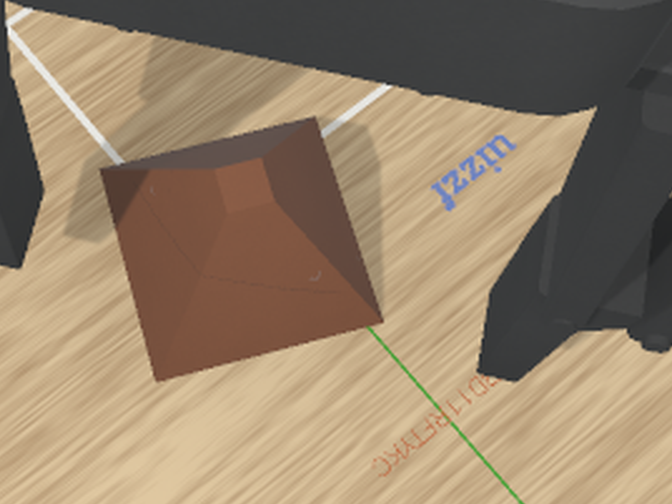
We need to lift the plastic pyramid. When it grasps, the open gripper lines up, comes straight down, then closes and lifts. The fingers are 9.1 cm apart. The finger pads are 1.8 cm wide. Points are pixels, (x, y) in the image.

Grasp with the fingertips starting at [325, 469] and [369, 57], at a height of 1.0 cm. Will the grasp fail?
Yes
